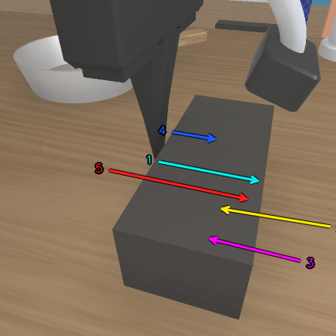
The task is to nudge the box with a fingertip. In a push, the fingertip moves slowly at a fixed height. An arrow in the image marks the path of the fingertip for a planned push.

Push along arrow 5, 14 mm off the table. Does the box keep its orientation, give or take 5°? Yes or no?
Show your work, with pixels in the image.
The push goes from (109, 170) to (246, 198).
In the image, it goes mostly right.
The center of mass is at (212, 180). Projected to the push's height, it's at (211, 191).
The push's line passes through the center of mass.
Pushing right, through the center of mass, slides it with almost no turn.
Answer: Yes
